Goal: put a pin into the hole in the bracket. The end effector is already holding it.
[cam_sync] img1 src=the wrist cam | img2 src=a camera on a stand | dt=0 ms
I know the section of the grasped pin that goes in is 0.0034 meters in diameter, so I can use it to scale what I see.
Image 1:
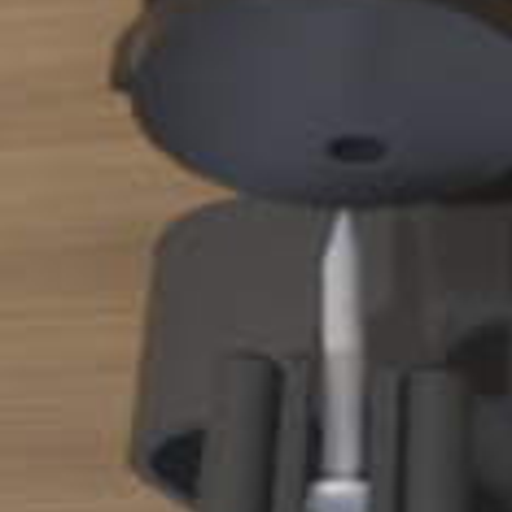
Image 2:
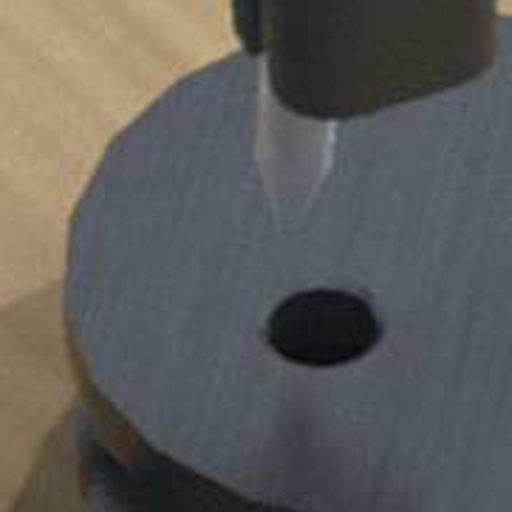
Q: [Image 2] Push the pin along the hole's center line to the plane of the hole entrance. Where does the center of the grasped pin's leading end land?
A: [291, 316]

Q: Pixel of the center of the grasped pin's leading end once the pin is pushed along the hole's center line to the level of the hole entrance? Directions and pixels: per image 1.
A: [347, 159]

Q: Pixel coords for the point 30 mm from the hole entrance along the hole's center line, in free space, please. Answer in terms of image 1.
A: [342, 498]

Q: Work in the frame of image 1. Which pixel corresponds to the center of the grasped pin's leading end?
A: [344, 211]

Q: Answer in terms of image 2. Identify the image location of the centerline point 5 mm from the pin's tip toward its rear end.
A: [293, 157]

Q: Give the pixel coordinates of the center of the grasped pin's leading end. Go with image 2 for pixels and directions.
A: [287, 237]

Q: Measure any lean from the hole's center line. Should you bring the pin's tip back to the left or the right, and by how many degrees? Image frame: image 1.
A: The right, 2°

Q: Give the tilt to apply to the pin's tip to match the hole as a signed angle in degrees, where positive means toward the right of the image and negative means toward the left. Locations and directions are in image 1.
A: +2°

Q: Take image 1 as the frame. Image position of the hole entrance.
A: [357, 153]

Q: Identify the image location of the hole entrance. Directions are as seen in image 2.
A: [321, 322]

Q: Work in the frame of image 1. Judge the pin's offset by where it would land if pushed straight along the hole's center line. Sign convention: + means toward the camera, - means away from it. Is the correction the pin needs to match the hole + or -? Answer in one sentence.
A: The correction is +.

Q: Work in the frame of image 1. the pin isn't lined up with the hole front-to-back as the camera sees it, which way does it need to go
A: forward, toward the camera

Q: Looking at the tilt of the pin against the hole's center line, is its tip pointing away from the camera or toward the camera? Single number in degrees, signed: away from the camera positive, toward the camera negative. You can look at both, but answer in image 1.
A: 4

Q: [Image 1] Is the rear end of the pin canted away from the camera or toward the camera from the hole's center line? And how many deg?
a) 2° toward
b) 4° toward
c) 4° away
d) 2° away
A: b
